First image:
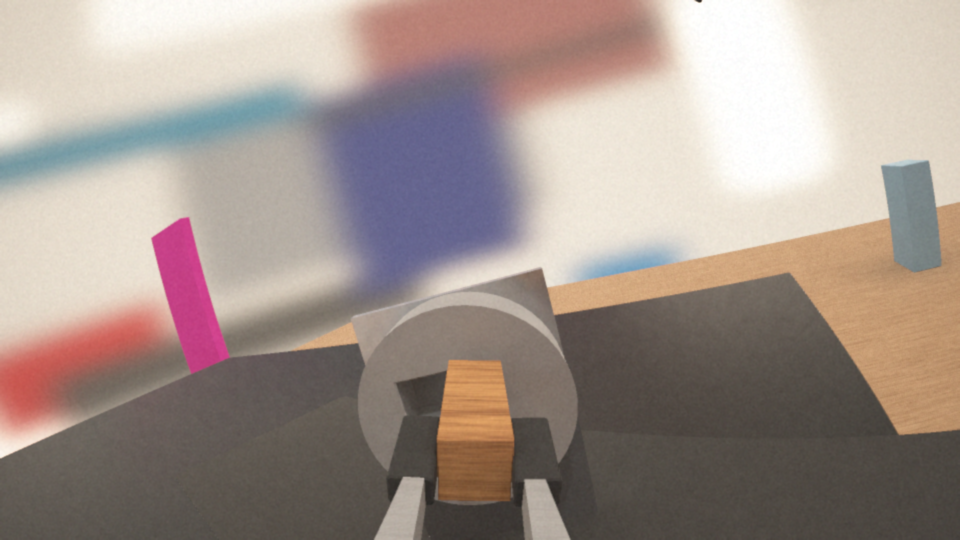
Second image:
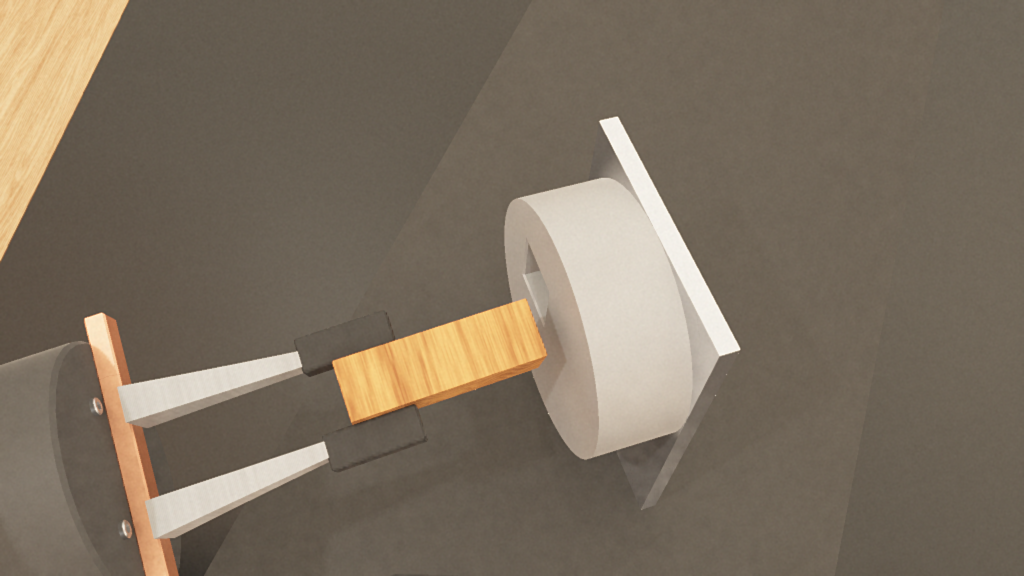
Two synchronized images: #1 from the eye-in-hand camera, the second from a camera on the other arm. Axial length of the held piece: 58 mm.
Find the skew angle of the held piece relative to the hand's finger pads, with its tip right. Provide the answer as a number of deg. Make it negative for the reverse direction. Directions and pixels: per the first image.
-1

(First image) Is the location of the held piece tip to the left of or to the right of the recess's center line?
Right

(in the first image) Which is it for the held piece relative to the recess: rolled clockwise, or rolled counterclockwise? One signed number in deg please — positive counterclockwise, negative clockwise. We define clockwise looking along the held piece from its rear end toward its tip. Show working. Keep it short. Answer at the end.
Across its tip, its midline runs from (448,383) to (499,384)
Matched to the recess, that would run from (449,389) to (498,377)
So it's rolled about 16° clockwise
=> -16

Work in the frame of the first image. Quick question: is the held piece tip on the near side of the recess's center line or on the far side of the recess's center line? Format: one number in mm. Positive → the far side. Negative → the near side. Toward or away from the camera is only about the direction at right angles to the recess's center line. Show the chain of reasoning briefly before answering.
The first image: tip at (474,383), recess at (428,402)
The second image: tip at (532,333), recess at (535,283)
Let g be the gap along the axis, d the offset away from the first image's camera, and s the offset to the right in the first image
s ≈ 14.6 mm
In the first image it looks -11.6 mm out along the axis: 0.41 g + 0.91 d - 0.09 s = -11.6
In the second image it looks 4.5 mm out along the axis: 0.97 g + 0.23 d = 4.5
Solving: g = 8.2 mm, d = -15.0 mm
=> -15.0
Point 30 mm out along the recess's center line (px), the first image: (415,437)
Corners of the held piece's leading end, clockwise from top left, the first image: (448,359), (500,360), (498,407), (448,406)
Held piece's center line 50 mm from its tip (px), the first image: (474,455)
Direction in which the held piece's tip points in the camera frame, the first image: [0.00, -0.14, 0.99]
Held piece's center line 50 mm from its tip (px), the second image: (371,387)
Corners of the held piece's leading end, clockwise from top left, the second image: (526,298), (548,355), (539,367), (519,313)
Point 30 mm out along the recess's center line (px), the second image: (444,307)
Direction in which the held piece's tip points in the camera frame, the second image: [0.93, -0.30, 0.20]
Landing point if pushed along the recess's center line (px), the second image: (559,326)
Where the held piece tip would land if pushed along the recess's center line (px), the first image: (475,376)

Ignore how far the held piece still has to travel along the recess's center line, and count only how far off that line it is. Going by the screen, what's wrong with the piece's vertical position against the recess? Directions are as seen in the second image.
It's low

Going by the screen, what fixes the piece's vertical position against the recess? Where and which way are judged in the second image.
Bring it higher
